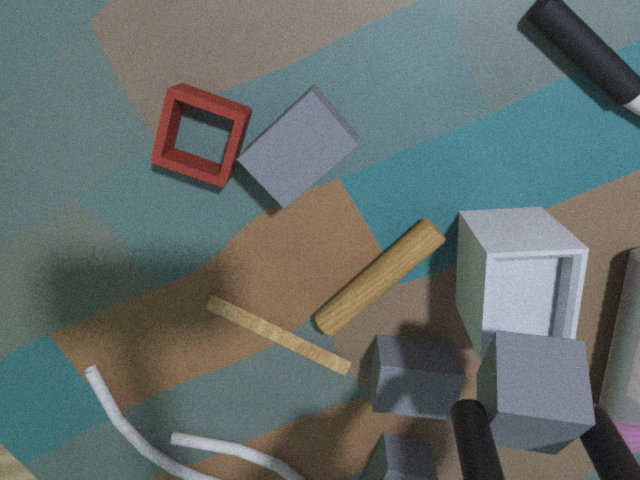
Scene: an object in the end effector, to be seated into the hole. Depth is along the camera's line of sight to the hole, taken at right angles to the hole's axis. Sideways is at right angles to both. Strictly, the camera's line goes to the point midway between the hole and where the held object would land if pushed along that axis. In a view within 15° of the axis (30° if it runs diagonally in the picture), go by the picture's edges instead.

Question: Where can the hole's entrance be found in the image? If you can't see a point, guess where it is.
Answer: (531, 308)

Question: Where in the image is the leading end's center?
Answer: (525, 357)

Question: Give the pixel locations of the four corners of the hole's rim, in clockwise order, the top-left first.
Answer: (497, 262), (576, 258), (563, 350), (490, 353)

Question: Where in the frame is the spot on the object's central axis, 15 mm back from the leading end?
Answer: (527, 400)

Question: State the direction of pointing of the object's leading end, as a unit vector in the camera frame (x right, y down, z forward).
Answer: [0.18, -0.81, 0.56]

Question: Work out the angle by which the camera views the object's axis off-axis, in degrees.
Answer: 67

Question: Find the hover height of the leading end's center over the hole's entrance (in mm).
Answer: 18.4

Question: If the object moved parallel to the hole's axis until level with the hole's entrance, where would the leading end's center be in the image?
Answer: (508, 328)

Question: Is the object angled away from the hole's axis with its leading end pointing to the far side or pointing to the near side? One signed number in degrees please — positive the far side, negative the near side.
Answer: -23

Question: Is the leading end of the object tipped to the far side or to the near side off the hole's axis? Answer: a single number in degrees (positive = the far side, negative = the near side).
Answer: -23

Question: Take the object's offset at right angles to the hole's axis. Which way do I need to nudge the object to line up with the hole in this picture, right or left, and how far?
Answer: Right, 11.2 mm

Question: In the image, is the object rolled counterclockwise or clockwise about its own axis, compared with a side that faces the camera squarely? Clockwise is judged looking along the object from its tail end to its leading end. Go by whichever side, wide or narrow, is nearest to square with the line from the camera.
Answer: Clockwise

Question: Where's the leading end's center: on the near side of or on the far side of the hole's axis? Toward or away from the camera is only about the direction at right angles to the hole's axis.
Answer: Far side

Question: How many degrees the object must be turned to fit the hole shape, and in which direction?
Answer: 2° counterclockwise

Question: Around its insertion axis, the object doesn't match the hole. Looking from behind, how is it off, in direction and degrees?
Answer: Clockwise by 2°

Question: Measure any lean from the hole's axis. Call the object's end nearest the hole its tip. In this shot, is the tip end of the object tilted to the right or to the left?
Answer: It's tilted to the right.

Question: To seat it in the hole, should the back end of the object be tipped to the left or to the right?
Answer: right
